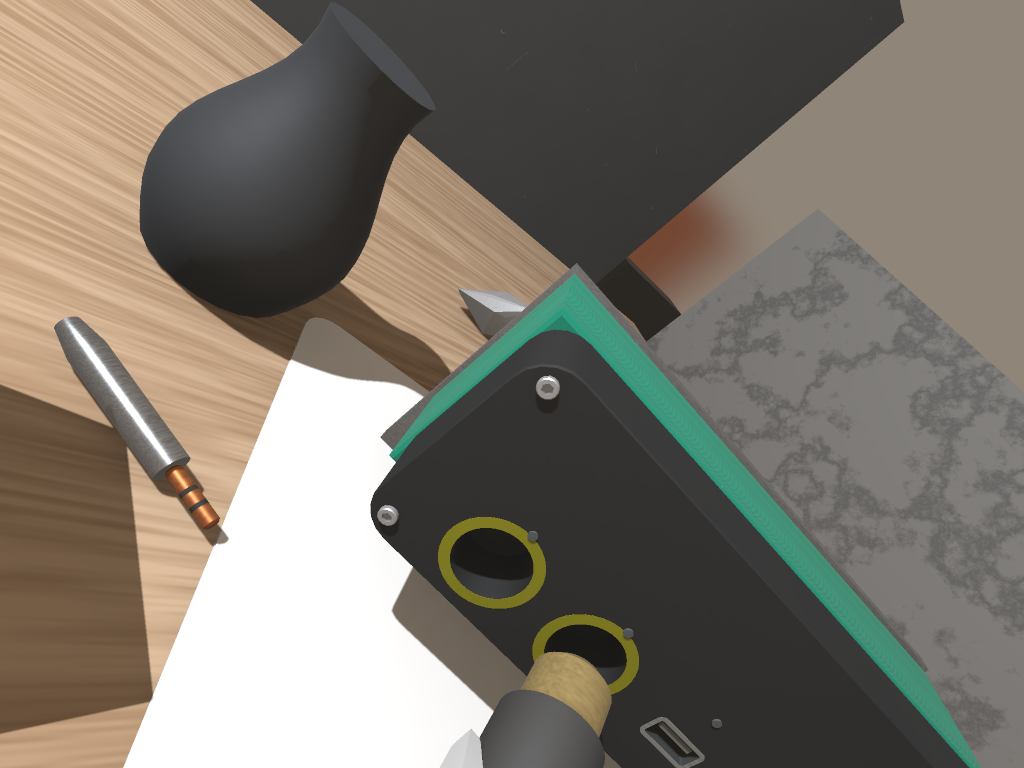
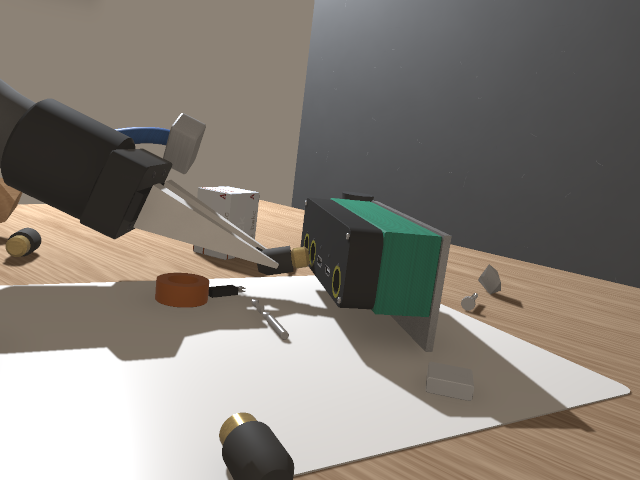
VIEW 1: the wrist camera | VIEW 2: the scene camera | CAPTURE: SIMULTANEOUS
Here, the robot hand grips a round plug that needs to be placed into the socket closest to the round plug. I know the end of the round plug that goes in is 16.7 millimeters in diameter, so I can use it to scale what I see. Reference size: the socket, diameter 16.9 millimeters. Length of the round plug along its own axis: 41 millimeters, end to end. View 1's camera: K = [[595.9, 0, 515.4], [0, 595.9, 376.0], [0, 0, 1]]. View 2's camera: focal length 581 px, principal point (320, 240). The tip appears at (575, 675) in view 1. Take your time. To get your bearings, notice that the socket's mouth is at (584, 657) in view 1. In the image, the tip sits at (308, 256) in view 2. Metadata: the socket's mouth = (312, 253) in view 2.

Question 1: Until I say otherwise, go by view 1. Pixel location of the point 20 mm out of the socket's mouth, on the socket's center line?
(579, 747)
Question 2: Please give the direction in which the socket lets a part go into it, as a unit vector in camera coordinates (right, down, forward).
[0.16, -0.34, 0.93]
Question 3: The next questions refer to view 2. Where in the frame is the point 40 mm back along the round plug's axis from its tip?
(259, 263)
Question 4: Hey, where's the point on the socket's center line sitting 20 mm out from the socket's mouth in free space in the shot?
(288, 251)
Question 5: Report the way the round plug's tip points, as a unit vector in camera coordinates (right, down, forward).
[0.99, -0.14, 0.02]
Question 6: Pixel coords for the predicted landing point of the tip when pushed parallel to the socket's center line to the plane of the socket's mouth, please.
(312, 256)
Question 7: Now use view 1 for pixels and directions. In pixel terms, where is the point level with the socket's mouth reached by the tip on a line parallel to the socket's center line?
(576, 664)
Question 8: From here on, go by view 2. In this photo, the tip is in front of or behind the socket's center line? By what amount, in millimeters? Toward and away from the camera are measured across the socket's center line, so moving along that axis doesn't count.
0 mm
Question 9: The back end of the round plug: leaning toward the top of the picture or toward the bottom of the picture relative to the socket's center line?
Down
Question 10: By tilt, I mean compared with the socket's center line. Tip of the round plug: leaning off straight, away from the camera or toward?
Toward
